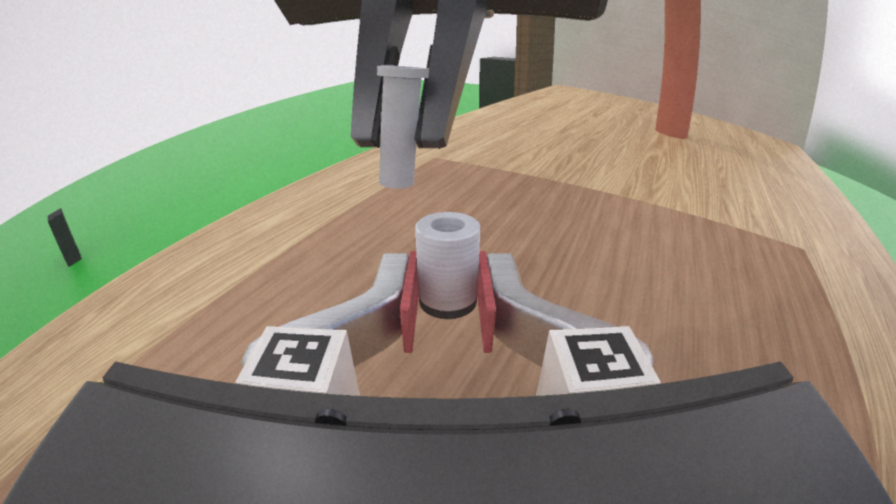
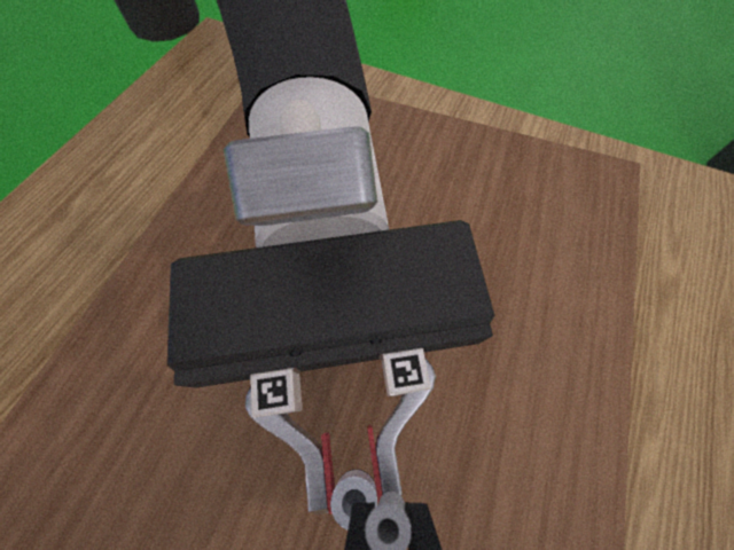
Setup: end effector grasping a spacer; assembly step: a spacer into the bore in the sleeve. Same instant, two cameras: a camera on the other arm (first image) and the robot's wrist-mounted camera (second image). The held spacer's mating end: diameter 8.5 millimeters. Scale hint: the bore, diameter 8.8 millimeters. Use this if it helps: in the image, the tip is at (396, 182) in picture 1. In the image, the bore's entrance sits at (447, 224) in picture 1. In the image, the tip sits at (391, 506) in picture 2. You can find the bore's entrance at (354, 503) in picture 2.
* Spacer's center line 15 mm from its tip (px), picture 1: (399, 122)
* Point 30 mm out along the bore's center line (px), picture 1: (447, 105)
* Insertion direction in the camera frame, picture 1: [0.00, 0.87, 0.49]
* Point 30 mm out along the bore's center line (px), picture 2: (350, 525)
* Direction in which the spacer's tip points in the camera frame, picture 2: [0.10, 0.37, 0.93]
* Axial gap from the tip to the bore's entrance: 11.1 mm
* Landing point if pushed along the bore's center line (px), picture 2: (389, 499)
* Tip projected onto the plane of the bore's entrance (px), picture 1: (398, 223)
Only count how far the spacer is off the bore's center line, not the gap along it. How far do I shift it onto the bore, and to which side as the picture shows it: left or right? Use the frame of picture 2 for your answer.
12.5 mm to the left
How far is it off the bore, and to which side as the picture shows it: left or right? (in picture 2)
12.5 mm to the right
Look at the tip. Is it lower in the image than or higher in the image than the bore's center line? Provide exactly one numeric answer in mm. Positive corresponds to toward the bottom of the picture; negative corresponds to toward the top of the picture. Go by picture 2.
-1.2
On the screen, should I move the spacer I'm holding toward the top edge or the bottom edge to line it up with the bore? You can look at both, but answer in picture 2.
bottom
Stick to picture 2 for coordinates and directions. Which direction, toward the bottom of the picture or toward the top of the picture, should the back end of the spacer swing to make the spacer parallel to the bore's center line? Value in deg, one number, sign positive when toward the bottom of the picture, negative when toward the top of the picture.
-1
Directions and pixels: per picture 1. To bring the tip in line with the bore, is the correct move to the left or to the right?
Right
